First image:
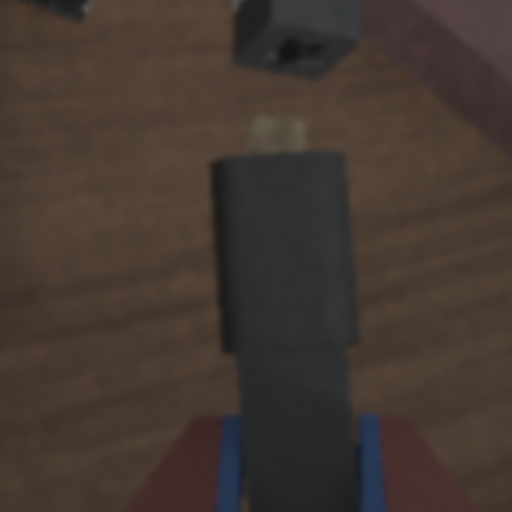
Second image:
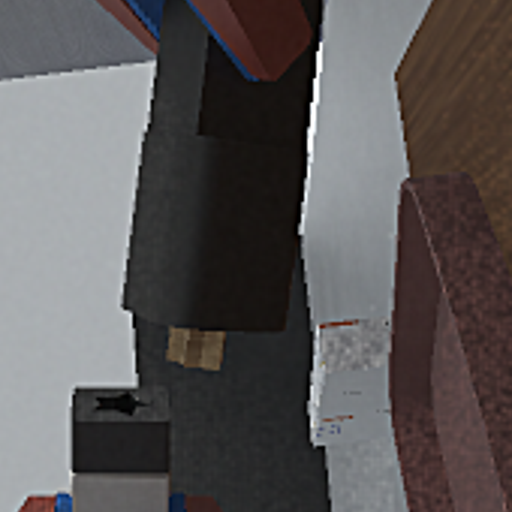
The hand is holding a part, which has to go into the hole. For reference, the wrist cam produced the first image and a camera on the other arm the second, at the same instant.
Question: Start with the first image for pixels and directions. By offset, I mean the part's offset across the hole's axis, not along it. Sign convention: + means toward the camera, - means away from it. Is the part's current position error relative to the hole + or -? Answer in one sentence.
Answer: The error is -.
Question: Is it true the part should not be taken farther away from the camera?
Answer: Yes
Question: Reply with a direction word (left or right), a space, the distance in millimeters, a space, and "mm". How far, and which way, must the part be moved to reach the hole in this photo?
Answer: right 2 mm
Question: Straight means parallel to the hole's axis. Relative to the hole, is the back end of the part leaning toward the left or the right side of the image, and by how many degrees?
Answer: Toward the right side, 4 degrees
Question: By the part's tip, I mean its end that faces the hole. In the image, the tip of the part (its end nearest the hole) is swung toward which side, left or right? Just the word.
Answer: left
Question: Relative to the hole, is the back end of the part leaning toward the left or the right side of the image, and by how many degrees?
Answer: Toward the right side, 4 degrees
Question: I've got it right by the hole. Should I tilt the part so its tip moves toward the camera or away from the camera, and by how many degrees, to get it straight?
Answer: Tip away from the camera, 10°
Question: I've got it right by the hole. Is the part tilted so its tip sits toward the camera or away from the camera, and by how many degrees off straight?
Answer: Tip toward the camera, 10°
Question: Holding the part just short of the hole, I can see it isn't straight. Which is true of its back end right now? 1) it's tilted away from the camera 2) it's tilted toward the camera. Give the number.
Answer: 1
